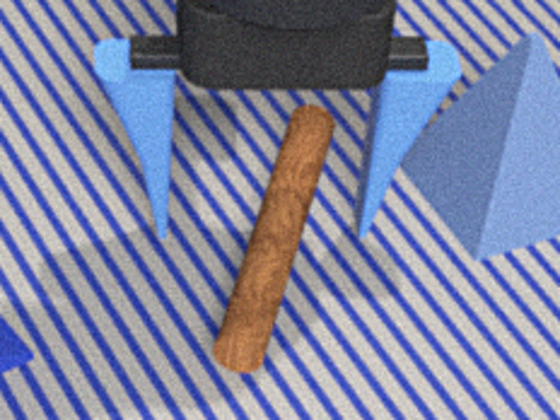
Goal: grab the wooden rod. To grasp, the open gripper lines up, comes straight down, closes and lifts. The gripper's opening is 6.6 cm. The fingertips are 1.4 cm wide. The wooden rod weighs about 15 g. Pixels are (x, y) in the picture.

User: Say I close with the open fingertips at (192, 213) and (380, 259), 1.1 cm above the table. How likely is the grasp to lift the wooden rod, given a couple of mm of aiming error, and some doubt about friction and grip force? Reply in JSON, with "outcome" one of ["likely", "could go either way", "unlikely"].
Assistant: {"outcome": "could go either way"}
